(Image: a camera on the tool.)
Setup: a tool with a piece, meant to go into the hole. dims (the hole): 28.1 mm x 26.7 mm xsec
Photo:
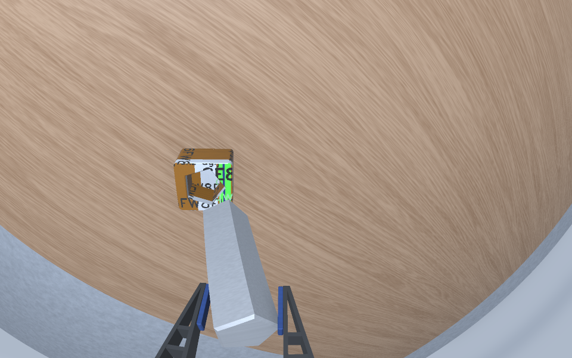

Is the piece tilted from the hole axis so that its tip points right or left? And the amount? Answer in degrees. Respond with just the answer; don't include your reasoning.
8.0 degrees left

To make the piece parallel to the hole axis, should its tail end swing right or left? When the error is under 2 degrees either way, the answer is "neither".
Left

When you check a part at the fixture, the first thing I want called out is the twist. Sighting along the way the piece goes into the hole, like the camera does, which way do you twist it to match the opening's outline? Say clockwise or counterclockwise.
clockwise

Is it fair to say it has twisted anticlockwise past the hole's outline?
Yes

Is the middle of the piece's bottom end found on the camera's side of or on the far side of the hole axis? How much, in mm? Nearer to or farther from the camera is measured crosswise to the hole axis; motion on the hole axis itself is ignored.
5 mm to the far side

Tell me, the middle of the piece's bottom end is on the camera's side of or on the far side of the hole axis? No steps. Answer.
Far side
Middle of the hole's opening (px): (203,188)
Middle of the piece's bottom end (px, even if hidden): (223,217)
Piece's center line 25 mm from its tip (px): (228,245)
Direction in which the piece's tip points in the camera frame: [-0.27, -0.48, 0.83]
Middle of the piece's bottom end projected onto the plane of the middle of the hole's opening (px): (225,198)
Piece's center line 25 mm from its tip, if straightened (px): (221,246)
